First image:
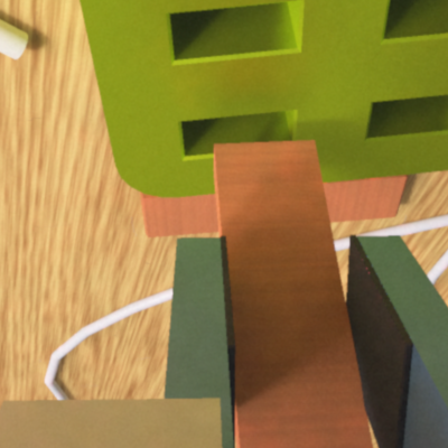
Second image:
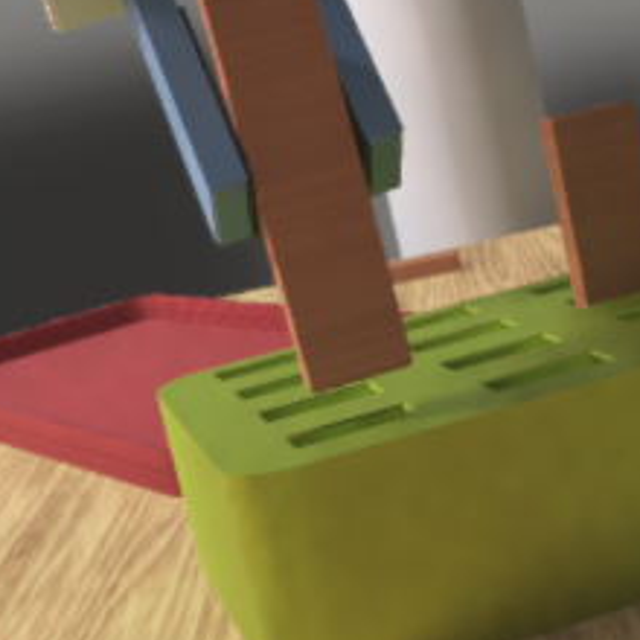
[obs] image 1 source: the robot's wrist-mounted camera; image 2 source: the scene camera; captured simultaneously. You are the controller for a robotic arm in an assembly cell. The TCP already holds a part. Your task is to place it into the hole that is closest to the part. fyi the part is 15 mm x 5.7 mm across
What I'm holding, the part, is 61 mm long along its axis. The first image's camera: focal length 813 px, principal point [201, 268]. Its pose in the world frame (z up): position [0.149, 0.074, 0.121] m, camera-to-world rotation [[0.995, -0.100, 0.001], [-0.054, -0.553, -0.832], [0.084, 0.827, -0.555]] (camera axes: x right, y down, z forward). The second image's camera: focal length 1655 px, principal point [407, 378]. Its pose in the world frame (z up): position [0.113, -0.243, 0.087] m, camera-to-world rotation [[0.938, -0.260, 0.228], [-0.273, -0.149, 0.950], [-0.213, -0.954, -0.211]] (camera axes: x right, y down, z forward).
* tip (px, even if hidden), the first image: [262, 152]
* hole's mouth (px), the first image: [238, 136]
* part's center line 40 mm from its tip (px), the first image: [294, 387]
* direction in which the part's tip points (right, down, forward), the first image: [-0.05, -0.80, 0.60]
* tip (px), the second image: [360, 378]
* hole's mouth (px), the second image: [351, 425]
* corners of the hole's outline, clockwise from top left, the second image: [286, 436], [402, 404], [418, 413], [298, 447]
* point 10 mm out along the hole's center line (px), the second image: [335, 357]
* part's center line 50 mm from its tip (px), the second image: [265, 28]
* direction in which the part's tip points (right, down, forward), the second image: [0.26, 0.95, 0.17]
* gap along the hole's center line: 5.7 mm
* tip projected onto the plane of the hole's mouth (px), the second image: [369, 416]
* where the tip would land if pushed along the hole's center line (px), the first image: [258, 125]
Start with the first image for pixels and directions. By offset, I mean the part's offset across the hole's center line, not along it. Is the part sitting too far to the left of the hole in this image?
No
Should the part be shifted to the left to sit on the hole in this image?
Yes
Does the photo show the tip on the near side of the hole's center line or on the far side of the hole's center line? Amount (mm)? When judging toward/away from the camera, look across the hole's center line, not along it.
near side, 1.7 mm
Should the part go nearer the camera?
No
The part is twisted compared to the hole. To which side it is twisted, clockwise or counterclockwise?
Clockwise
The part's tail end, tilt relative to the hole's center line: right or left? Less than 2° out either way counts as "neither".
neither
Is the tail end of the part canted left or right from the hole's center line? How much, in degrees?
left, 1°
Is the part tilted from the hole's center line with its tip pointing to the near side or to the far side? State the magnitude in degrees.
far side, 3°
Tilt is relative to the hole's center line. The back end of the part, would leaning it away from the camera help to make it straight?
Yes
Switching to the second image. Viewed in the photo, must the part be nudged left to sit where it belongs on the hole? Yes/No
Yes
